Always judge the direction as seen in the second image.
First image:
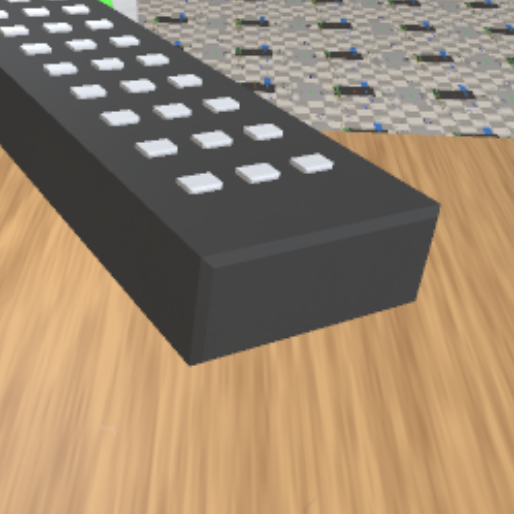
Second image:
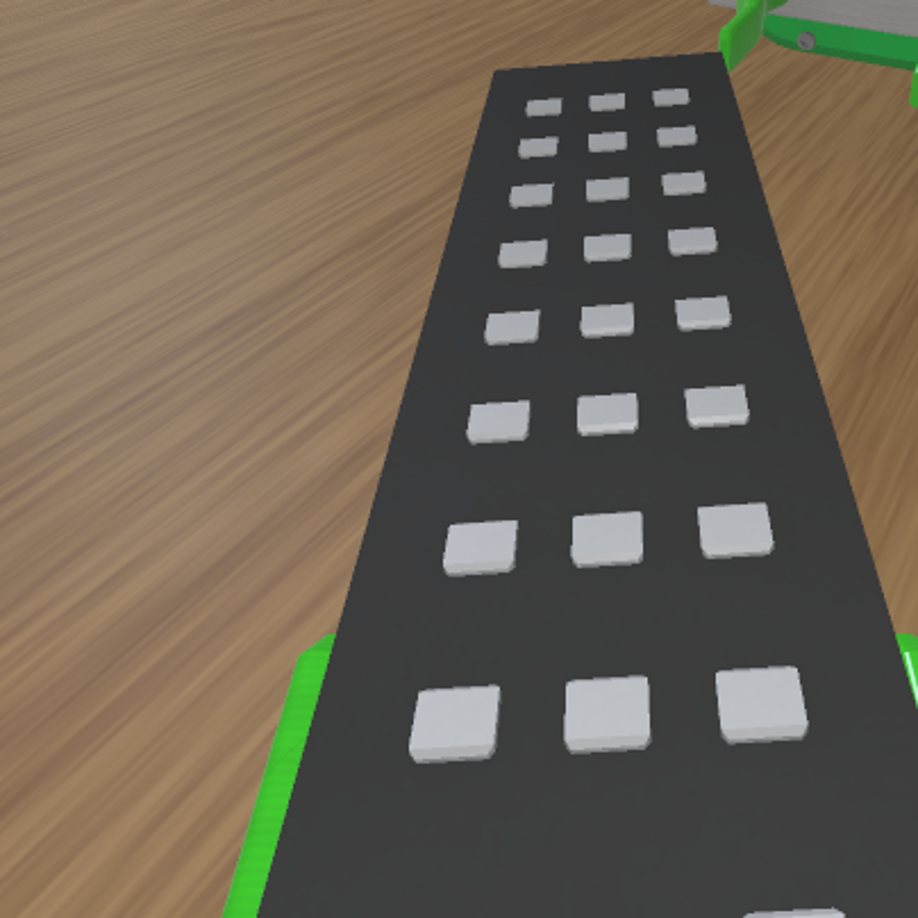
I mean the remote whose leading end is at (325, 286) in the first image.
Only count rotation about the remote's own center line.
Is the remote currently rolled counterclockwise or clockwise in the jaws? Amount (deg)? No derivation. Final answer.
5° counterclockwise
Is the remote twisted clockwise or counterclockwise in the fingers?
Counterclockwise
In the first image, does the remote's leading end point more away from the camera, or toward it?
Toward
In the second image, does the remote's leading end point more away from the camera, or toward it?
Away
